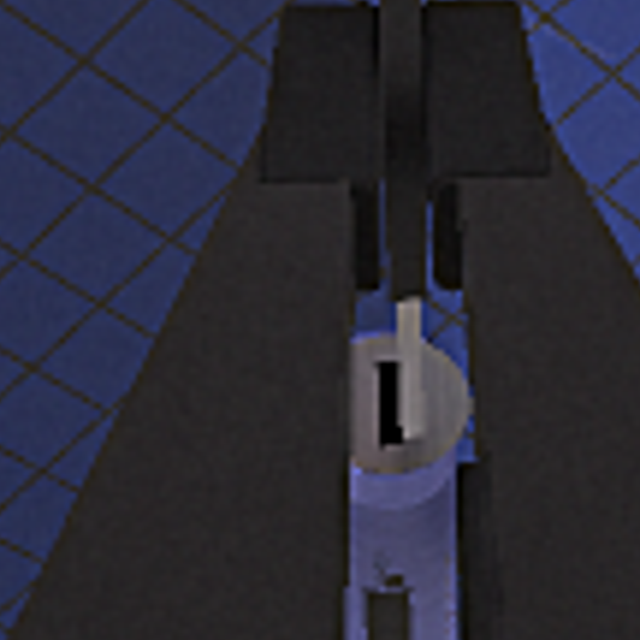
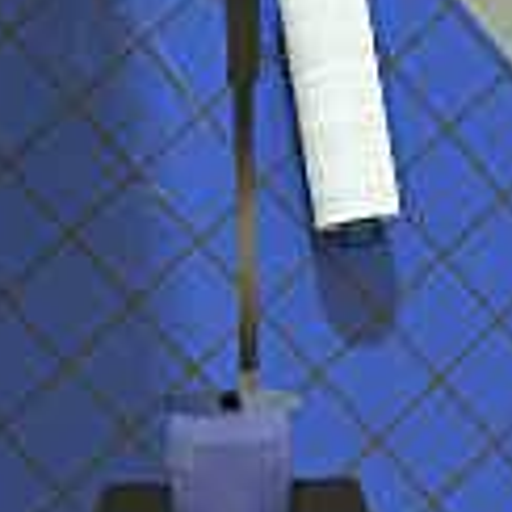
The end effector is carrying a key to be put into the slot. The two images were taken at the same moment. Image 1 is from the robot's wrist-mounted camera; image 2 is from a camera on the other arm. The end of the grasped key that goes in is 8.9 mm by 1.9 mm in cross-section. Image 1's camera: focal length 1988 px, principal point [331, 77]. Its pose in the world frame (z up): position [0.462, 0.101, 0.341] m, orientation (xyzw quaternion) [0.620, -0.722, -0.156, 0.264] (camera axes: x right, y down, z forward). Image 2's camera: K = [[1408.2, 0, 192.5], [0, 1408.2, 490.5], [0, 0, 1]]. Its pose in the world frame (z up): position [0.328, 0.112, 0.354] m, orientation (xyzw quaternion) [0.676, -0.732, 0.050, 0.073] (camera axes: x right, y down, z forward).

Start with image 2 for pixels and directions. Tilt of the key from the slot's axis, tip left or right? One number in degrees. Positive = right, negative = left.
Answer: 0
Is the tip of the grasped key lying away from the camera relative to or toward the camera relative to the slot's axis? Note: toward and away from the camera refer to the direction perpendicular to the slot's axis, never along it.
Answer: toward
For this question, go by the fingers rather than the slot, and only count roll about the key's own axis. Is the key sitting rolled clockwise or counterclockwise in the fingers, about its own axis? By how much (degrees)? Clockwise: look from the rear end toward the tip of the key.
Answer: 0°
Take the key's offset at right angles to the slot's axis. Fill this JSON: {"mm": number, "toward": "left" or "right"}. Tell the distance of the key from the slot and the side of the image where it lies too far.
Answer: {"mm": 2.0, "toward": "right"}
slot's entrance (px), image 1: [389, 402]
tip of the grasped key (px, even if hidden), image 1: [411, 411]
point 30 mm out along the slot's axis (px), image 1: [381, 205]
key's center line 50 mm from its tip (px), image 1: [401, 44]
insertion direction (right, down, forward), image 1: [0.05, 0.66, 0.75]
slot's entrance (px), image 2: [230, 402]
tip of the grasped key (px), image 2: [249, 390]
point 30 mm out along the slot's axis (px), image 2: [222, 106]
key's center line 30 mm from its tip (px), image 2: [242, 88]
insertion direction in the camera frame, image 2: [0.03, 0.96, 0.27]
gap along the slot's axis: 1.6 mm
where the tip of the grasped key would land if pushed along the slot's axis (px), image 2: [249, 405]
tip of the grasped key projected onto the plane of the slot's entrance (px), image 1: [412, 420]
